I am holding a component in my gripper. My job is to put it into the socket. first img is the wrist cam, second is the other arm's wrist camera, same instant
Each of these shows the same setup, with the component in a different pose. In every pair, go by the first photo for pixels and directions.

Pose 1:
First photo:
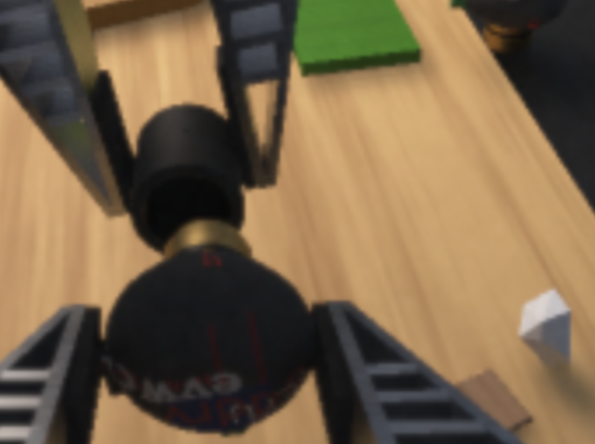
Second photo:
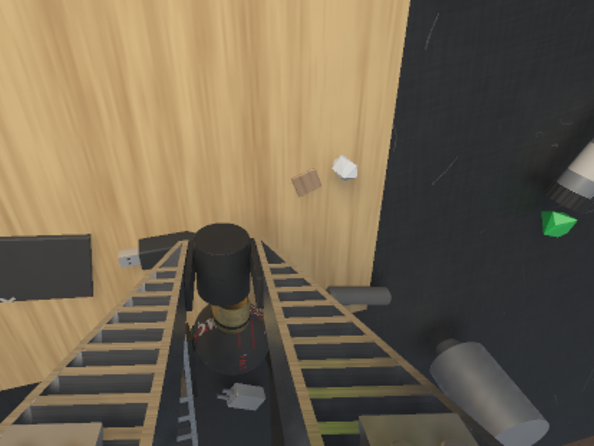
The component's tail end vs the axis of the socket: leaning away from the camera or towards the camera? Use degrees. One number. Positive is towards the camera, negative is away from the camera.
-7
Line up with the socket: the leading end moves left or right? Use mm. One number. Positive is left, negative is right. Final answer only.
4
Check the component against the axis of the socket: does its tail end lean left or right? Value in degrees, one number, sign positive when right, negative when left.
0

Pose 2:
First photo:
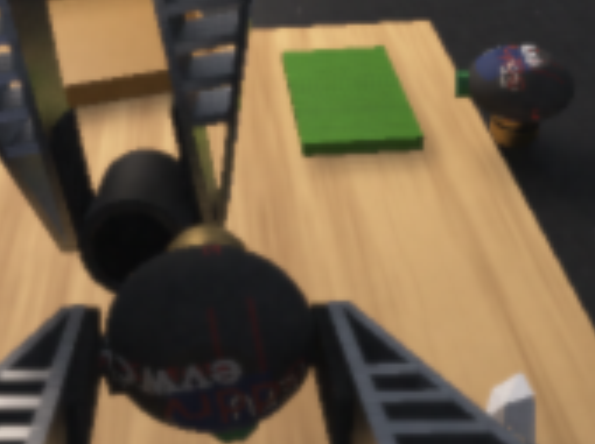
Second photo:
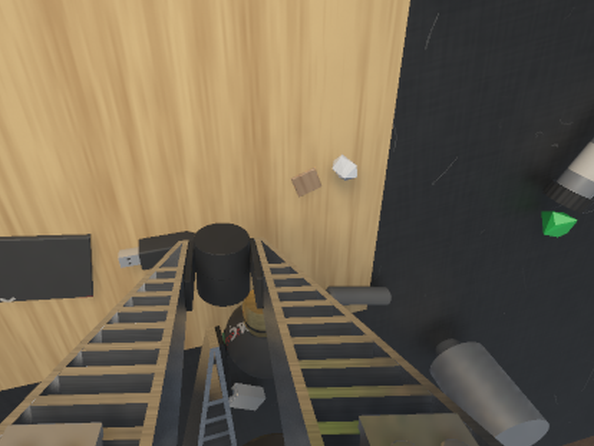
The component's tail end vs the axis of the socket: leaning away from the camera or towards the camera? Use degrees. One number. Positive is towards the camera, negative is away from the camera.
-6
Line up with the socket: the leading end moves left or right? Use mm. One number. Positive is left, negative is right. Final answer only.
14
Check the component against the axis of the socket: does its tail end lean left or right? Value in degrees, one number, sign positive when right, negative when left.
6

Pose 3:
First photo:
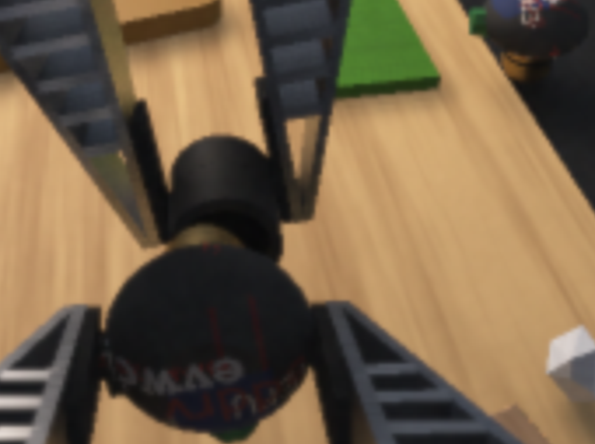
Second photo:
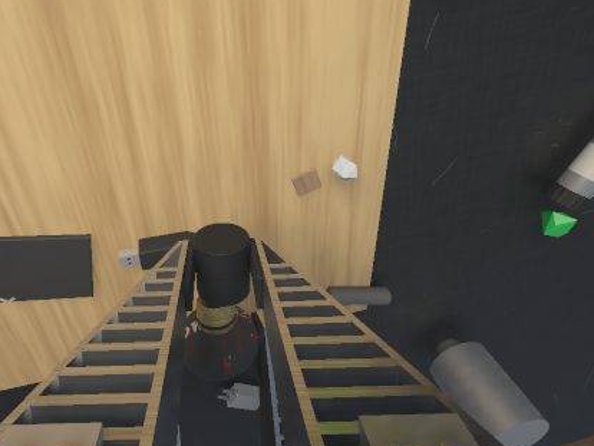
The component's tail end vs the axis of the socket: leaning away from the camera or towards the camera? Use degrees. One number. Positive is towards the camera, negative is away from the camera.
0
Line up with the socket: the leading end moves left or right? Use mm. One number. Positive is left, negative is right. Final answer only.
-4
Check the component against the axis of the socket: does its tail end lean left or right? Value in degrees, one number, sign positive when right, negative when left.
2
